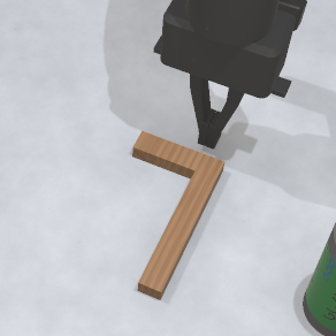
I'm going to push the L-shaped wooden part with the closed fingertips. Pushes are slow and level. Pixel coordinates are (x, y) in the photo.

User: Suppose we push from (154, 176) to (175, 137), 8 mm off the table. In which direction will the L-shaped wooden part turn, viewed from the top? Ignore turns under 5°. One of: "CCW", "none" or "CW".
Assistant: CW

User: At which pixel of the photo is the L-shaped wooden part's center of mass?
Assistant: (178, 202)
